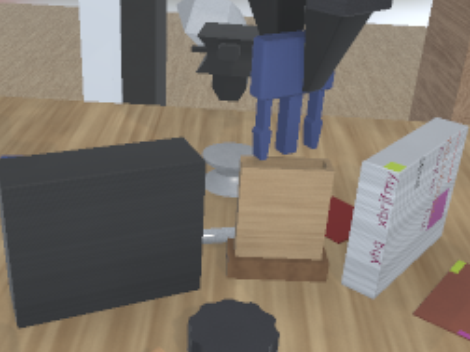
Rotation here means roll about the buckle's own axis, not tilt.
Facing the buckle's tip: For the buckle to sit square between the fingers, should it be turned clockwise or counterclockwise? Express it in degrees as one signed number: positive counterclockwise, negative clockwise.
-13
